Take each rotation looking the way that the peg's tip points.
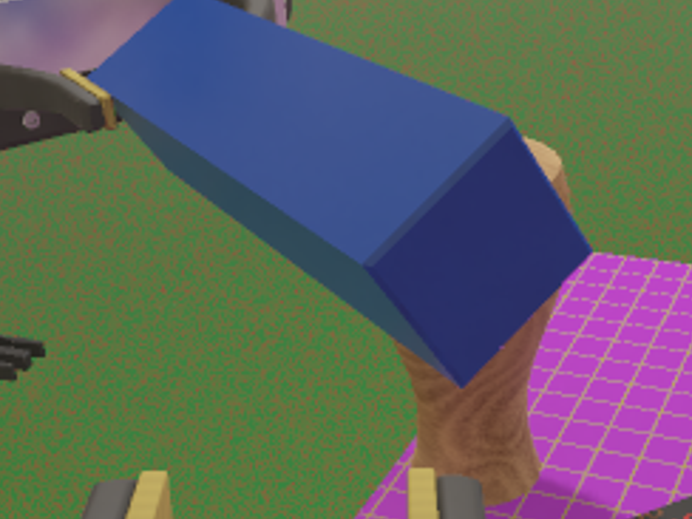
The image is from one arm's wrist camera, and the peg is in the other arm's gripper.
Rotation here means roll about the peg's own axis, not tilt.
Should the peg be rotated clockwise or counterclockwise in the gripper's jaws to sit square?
counterclockwise
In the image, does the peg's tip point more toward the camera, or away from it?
toward
